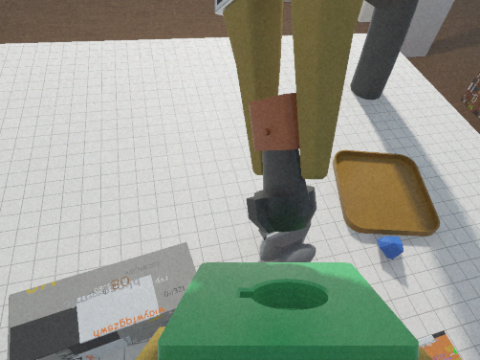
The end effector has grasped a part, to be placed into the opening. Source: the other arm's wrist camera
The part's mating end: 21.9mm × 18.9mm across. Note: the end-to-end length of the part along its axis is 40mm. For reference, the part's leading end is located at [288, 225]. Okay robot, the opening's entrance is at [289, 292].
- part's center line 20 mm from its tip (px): [281, 162]
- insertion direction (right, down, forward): [0.00, 1.00, 0.01]
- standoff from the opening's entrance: 13.0 mm
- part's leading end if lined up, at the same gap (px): [289, 241]
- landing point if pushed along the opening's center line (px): [288, 266]

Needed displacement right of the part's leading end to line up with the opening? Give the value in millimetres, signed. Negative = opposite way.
0.5

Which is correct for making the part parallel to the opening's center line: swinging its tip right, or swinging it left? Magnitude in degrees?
6 deg left

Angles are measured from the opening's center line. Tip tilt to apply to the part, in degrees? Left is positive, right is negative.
+6°

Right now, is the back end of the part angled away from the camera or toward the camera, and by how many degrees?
Toward the camera, 5 degrees

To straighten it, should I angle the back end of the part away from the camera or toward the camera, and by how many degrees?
Away from the camera, 5 degrees

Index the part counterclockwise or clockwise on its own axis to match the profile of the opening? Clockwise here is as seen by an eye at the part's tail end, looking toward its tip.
clockwise

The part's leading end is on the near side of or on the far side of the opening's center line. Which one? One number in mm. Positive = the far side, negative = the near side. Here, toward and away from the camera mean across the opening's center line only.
21.3

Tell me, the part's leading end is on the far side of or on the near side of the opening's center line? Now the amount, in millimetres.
21.3 mm to the far side
